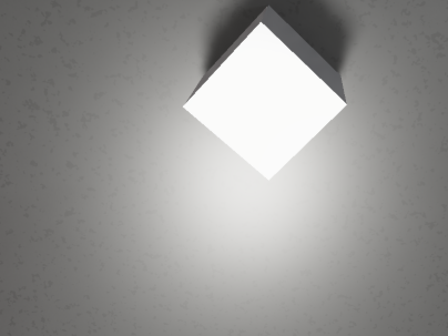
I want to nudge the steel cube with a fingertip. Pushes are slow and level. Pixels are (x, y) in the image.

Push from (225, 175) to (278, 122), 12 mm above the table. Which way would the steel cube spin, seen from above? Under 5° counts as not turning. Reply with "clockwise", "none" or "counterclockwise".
counterclockwise
